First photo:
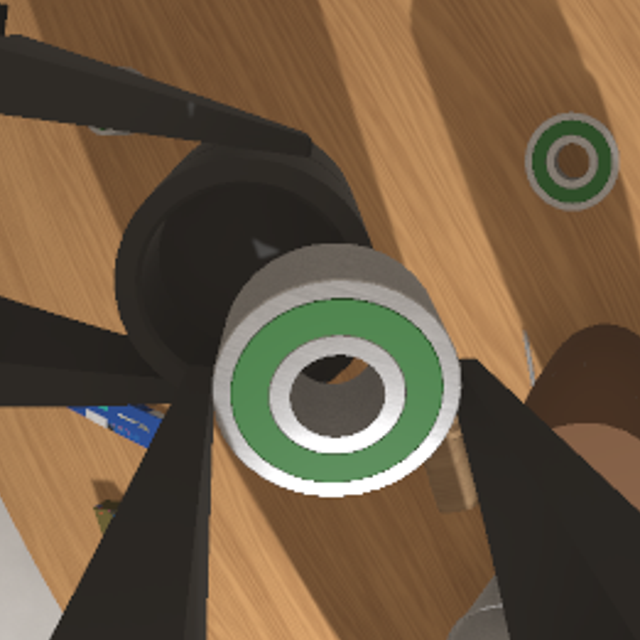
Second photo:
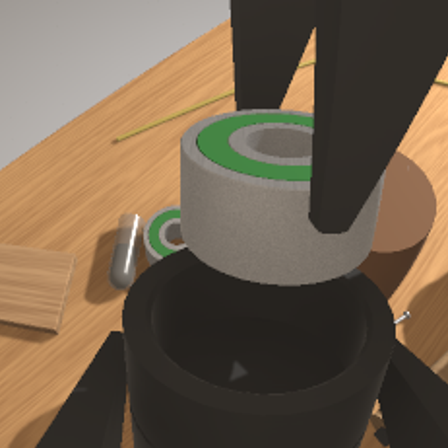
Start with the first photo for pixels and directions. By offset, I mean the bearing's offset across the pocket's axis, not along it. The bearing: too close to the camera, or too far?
Too far
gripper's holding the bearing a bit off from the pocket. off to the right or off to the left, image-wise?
to the right
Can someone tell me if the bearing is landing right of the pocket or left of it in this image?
It's landing right of it.
